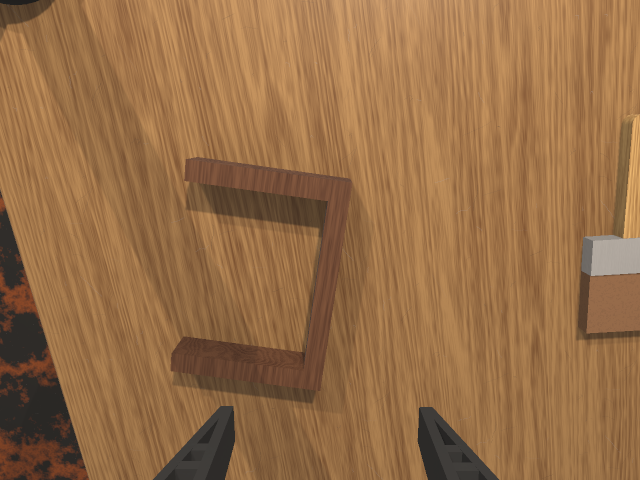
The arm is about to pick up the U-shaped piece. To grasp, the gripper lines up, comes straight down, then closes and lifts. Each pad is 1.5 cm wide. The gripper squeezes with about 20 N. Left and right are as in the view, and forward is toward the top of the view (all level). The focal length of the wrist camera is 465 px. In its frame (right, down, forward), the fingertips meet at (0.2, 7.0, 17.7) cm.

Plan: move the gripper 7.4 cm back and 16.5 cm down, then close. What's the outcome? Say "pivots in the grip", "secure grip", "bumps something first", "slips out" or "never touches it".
bumps something first
